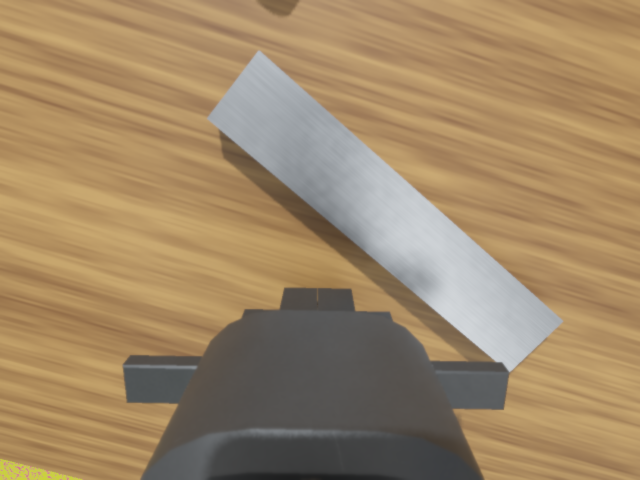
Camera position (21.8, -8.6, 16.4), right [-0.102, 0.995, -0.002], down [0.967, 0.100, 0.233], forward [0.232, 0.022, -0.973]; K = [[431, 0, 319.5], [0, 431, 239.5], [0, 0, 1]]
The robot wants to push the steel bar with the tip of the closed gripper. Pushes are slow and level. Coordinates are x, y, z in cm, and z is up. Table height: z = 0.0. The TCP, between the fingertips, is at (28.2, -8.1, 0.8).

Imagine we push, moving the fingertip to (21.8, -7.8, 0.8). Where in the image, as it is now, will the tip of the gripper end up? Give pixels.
(344, 139)

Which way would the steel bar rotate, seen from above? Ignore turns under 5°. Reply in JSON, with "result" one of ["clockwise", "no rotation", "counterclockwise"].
{"result": "clockwise"}

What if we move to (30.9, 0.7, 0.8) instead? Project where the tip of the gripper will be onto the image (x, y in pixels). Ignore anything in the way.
(528, 391)

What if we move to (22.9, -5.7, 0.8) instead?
(397, 177)
